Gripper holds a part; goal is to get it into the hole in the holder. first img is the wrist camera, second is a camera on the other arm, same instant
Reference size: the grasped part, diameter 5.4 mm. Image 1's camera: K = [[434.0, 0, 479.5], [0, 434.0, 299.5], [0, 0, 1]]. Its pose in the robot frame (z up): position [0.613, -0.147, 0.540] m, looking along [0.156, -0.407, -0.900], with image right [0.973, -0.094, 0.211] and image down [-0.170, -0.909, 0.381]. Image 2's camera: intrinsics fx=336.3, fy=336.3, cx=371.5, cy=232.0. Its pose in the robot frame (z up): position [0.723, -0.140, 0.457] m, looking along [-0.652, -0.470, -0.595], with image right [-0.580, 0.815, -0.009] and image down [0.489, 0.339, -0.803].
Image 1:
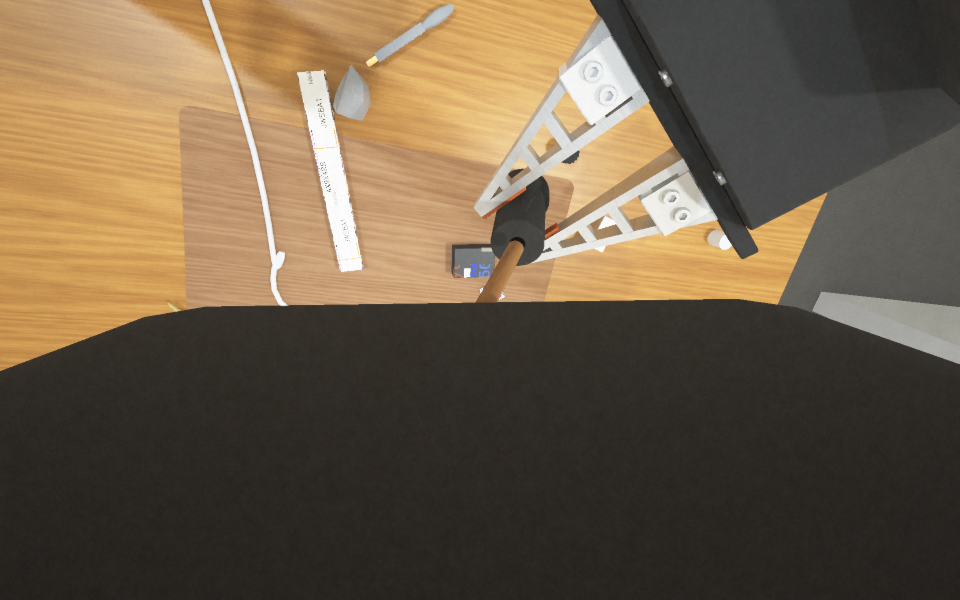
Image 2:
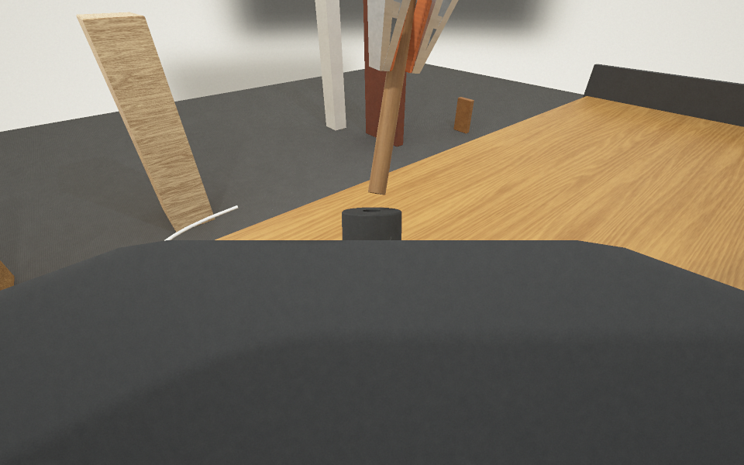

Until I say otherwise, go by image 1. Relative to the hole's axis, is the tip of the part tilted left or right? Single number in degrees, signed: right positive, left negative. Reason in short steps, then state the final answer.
Tip at (515, 247)
30 mm back along its center line: (488, 298)
If it were straight, that would be at (508, 305)
The difference has a component of 21.1 px left
At about 3.59 px/mm, that's 21.1 / 3.59 = 5.9 mm
Its tail end leans asin(5.9 / 30) = 11° that way, so its tip points right
Answer: 11
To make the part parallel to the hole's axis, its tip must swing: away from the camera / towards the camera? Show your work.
Tip at (515, 247)
30 mm back along its center line: (488, 298)
If it were straight, that would be at (508, 305)
The difference has a component of 3.1 px towards the camera
At about 2.77 px/mm, that's 3.1 / 2.77 = 1.1 mm
Its tail end leans asin(1.1 / 30) = 2° that way, so its tip points away from the camera
Answer: Towards
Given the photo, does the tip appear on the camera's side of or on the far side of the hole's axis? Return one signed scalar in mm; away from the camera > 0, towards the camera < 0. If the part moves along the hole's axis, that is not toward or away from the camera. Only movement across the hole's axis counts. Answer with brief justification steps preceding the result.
Image 1: tip at (515, 247), hole at (517, 244)
Image 2: tip at (376, 193), hole at (371, 210)
Let g be the gap along the axis, d the offset away from image 1's camera, and s the offset to the right in image 1
s ≈ -0.3 mm
In image 1 it looks 1.3 mm out along the axis: 0.53 g + 0.85 d = 1.3
In image 2 it looks 5.2 mm out along the axis: 0.99 g + 0.09 d - 0.1 s = 5.2
Solving: g = 5.4 mm, d = -1.8 mm
Answer: -1.8
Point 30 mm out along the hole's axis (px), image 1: (511, 298)
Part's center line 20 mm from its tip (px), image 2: (387, 127)
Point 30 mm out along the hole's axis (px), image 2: (371, 108)
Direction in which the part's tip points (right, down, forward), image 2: [-0.15, 0.99, 0.08]
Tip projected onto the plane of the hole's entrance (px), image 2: (376, 211)
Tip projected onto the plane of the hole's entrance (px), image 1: (516, 239)
